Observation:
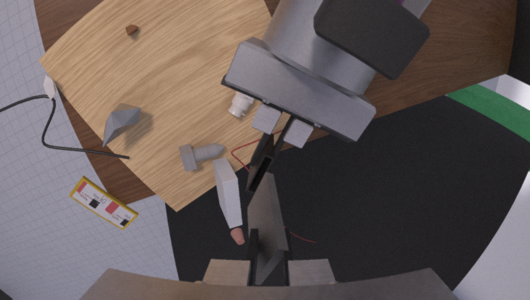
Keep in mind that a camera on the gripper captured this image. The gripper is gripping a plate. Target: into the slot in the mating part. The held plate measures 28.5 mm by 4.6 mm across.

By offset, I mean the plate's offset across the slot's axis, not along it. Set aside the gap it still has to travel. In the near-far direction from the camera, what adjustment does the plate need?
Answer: Move it farther from the camera.
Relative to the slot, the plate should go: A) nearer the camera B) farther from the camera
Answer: B
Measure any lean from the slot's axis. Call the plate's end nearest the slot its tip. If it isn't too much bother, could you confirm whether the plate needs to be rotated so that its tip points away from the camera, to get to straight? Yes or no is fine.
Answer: Yes
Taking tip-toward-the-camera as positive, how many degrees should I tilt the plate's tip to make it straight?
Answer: -3 degrees
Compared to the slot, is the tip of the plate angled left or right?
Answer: Left.
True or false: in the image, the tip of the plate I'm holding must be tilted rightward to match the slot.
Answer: True
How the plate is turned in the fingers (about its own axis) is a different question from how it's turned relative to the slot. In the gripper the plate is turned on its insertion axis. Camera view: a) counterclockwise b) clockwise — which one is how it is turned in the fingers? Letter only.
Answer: b
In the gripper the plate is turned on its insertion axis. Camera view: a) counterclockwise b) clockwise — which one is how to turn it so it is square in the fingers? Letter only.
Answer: a
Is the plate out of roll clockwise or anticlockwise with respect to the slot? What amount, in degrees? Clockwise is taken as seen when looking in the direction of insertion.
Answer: 1° anticlockwise
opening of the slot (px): [259, 175]
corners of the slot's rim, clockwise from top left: [265, 156], [272, 159], [254, 192], [248, 190]
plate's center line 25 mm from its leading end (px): [263, 222]
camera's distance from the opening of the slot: 16.1 cm
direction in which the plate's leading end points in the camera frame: [-0.10, -0.50, 0.86]
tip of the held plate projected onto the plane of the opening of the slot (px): [261, 172]
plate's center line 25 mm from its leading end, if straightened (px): [257, 220]
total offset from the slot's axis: 2.4 mm
